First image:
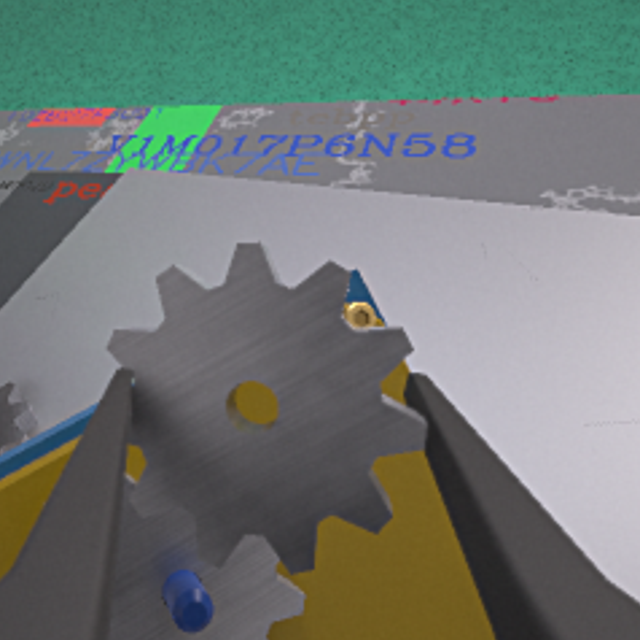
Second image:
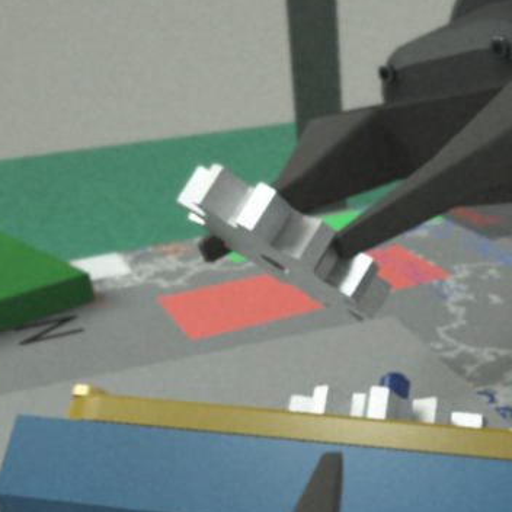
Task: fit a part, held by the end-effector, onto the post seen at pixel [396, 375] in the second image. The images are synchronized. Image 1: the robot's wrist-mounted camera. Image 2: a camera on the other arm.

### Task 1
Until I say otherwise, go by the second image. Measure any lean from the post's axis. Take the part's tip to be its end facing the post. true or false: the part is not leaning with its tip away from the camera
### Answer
false
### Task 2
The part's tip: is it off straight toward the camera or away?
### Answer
Away, by 14°.
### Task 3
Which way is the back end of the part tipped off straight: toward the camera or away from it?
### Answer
The back end is tipped toward the camera.
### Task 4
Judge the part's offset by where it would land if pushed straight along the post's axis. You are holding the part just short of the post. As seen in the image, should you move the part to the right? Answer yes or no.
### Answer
Yes
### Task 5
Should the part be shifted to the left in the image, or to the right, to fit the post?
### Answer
It should be shifted to the right.
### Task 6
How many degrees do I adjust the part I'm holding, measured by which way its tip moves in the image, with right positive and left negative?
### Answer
21°
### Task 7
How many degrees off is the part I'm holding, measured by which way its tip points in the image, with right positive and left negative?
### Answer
-21°
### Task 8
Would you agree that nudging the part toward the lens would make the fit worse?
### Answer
Yes
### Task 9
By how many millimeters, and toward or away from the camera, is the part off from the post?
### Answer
18.9 mm toward the camera.
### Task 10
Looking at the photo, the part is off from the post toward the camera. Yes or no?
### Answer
Yes
